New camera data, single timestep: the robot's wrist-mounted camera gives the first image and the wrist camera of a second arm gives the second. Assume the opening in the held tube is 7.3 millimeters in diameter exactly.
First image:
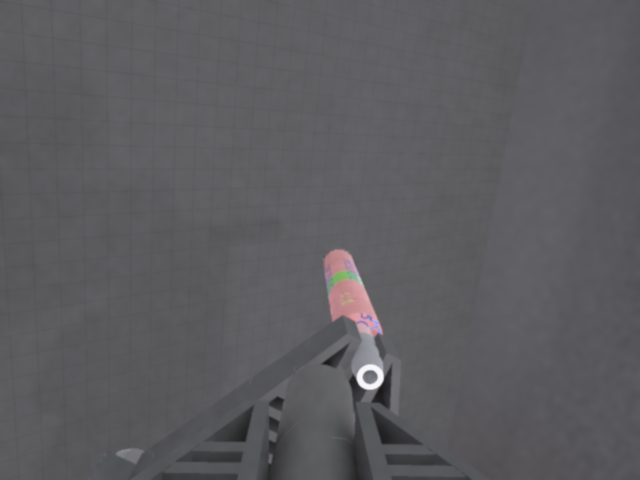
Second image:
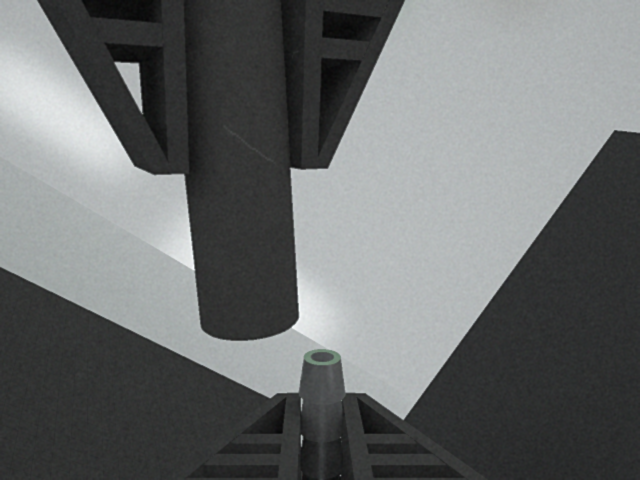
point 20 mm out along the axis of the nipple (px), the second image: (323, 219)
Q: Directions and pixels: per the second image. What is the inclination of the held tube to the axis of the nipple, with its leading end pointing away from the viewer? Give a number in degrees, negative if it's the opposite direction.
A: 1
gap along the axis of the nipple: 7.4 mm
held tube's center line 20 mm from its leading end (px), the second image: (237, 167)
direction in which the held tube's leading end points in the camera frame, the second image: [0.05, 0.97, 0.23]
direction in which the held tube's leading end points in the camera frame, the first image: [0.05, -0.17, 0.98]
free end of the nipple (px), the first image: (370, 377)
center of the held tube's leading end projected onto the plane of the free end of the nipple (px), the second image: (251, 373)
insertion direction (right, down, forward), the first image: [-0.01, -0.17, 0.98]
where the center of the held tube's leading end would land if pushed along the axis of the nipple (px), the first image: (318, 378)
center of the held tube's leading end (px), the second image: (250, 321)
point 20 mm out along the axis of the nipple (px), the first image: (384, 428)
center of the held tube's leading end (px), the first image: (318, 394)
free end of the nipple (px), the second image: (322, 356)
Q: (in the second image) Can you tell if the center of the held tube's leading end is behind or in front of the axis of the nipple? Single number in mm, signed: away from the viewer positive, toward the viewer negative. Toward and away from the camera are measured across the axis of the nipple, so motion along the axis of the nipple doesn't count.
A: -4.8
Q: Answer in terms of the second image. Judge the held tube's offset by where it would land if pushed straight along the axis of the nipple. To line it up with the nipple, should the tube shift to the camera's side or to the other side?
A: the other side
